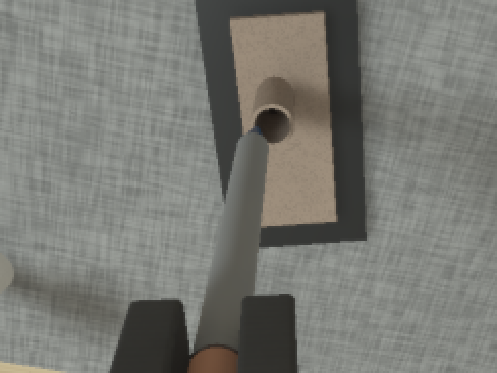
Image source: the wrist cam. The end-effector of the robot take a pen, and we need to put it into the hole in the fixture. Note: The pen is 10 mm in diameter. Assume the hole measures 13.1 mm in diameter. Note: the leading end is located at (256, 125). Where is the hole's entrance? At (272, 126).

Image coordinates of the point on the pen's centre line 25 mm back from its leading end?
(252, 151)
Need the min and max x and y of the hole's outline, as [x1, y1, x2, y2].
[253, 108, 290, 143]
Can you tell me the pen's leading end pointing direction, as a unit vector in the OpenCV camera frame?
[-0.04, -0.47, 0.88]
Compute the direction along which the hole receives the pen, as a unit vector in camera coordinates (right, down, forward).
[-0.04, -0.47, 0.88]
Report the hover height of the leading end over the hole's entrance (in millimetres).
8.4
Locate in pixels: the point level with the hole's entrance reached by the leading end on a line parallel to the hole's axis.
(257, 117)
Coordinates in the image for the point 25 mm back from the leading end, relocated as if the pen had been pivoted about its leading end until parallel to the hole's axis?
(252, 151)
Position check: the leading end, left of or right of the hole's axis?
Left
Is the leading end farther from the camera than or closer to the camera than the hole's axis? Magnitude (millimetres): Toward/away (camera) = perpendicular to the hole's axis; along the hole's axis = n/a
2.3 mm closer
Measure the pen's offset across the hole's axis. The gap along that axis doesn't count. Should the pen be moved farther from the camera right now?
Yes
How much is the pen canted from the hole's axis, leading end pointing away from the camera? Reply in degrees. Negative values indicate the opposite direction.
0
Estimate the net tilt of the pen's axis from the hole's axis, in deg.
0
